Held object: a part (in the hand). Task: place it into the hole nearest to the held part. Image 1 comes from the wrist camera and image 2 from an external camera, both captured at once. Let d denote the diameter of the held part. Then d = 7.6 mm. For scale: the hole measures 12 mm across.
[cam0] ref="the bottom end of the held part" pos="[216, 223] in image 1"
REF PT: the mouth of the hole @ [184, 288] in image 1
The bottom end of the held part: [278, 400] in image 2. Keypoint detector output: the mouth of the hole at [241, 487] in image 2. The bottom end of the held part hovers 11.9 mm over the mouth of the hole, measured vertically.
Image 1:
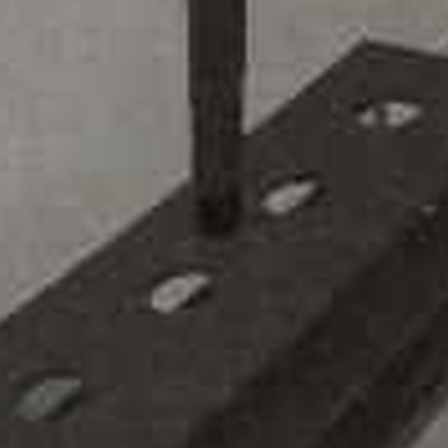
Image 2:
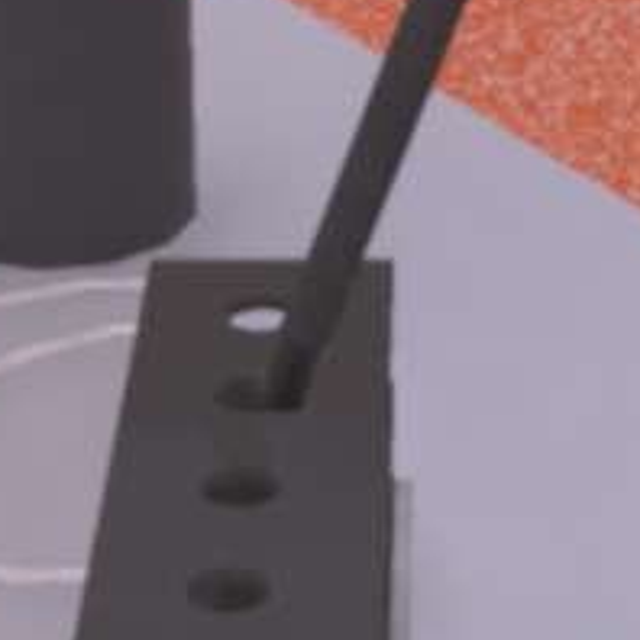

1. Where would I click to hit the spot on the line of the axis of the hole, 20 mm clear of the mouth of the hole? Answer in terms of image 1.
[159, 189]
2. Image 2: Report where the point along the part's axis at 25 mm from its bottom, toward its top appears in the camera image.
[331, 265]
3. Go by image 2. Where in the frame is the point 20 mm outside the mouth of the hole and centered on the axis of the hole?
[236, 366]
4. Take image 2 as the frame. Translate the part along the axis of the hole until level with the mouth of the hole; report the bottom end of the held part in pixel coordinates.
[280, 471]
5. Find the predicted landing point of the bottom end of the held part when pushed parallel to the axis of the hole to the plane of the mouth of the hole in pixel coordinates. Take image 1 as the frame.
[229, 281]
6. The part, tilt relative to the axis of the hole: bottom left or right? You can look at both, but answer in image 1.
Left
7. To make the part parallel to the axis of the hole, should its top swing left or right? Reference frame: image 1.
Left
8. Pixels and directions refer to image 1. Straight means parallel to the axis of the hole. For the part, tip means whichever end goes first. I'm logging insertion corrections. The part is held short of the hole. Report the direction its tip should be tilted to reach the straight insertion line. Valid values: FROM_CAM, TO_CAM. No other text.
TO_CAM
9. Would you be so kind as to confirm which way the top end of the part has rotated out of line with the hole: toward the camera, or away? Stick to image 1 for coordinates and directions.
Toward
